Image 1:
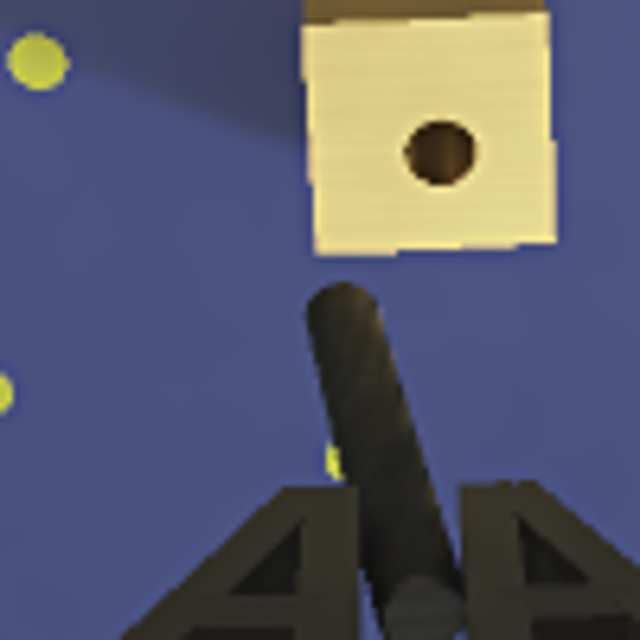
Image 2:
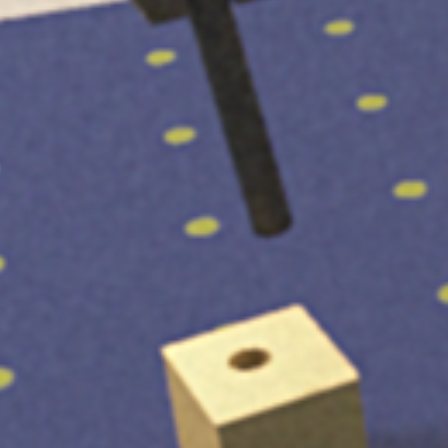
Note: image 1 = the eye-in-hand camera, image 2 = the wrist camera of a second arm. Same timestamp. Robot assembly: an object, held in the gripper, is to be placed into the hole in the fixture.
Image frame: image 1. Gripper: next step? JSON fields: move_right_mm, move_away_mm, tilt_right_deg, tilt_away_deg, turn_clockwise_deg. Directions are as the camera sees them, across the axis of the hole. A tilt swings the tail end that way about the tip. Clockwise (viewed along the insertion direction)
{"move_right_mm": 8.2, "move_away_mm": -8.2, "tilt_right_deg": -7, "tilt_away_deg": 0, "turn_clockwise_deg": 0}

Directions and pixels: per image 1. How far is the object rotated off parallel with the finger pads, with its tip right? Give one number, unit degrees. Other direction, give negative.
-7.2
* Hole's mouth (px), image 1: [441, 153]
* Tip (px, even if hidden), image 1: [341, 312]
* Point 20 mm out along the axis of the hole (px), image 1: [448, 250]
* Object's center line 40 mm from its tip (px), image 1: [413, 579]
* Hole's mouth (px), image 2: [249, 359]
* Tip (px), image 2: [273, 228]
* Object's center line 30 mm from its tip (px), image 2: [216, 32]
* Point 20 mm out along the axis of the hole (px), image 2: [229, 229]
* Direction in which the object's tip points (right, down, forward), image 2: [0.20, 0.82, 0.54]
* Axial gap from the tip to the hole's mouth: 13.6 mm
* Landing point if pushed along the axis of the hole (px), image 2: [286, 314]
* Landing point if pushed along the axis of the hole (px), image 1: [343, 243]

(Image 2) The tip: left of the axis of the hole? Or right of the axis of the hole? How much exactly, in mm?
Right, 5.8 mm

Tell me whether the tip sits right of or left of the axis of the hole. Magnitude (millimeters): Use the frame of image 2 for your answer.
Right, 5.8 mm
